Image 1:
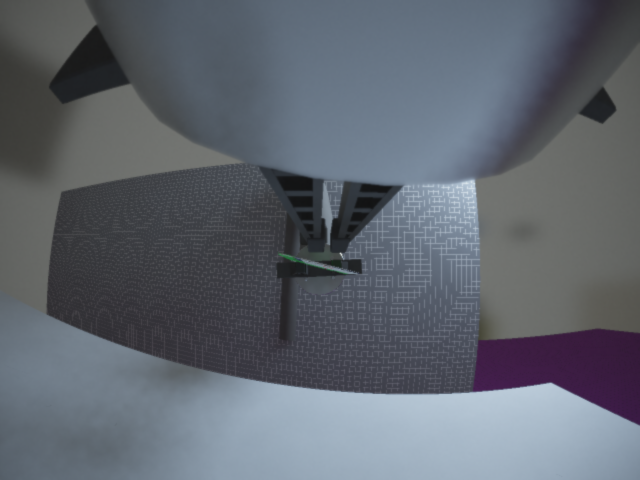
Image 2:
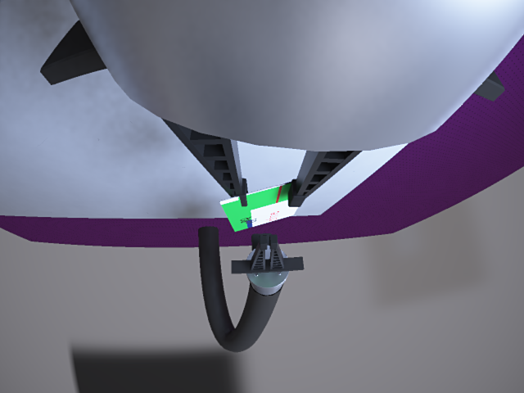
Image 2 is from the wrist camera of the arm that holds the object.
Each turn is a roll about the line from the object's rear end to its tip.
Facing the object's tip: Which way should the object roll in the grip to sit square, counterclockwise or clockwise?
Counterclockwise
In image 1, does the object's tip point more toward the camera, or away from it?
Toward
